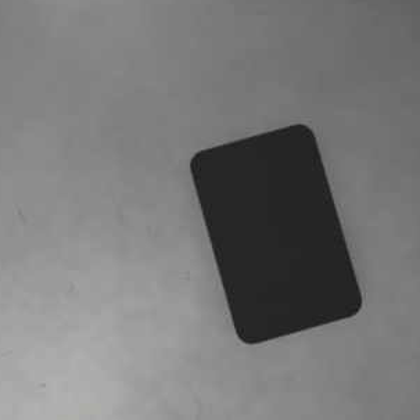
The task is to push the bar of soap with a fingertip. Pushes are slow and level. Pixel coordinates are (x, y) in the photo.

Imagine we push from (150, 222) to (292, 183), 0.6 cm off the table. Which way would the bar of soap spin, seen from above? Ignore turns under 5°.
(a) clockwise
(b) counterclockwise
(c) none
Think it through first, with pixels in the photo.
In the photo, it goes mostly right.
The center of mass is at (273, 235).
The push's line passes above the center of mass.
Pushing right, above the center of mass, turns it clockwise.
Answer: a
